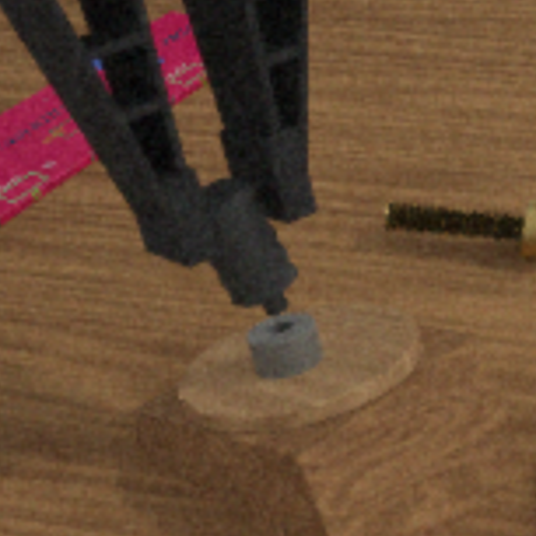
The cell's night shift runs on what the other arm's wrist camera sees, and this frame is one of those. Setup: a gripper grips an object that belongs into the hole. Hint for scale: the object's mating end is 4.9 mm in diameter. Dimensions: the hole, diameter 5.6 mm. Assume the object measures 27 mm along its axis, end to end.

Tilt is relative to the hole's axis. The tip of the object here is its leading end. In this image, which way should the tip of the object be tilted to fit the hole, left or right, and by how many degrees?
Left, 13 degrees
